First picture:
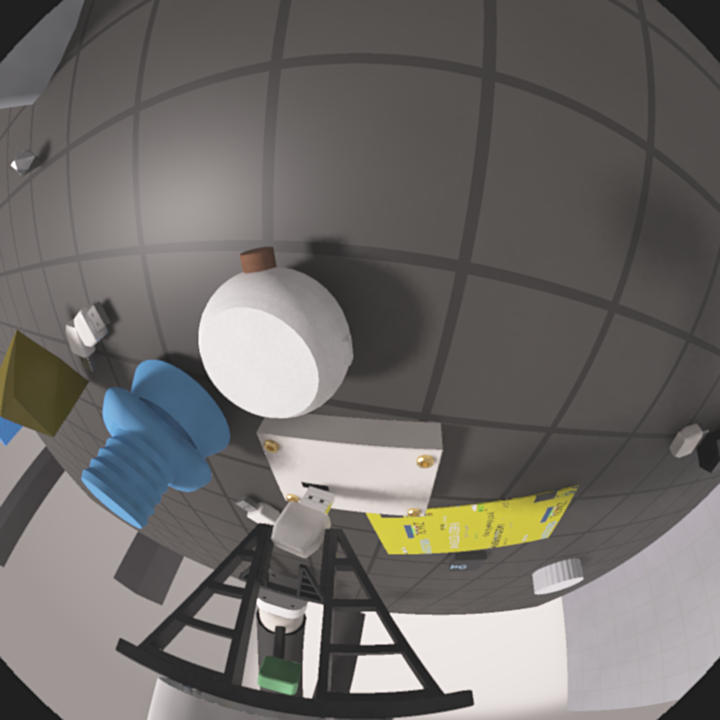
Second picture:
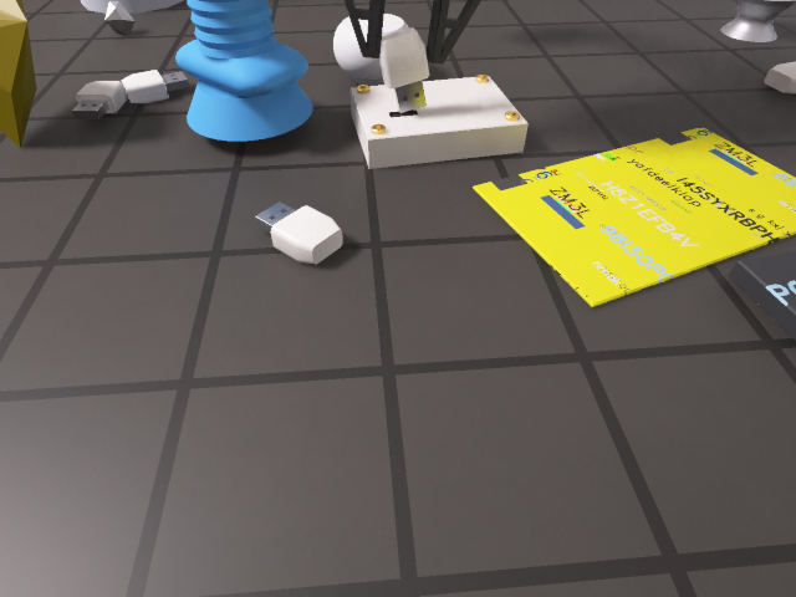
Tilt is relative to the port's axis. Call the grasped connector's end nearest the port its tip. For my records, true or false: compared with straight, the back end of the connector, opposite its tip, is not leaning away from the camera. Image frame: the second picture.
False

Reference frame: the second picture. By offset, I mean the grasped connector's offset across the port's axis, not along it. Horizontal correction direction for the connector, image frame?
left

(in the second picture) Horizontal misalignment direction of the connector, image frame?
right

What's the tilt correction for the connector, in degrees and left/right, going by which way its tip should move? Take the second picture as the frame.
12.5° left

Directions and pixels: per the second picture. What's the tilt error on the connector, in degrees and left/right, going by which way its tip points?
12.5° right
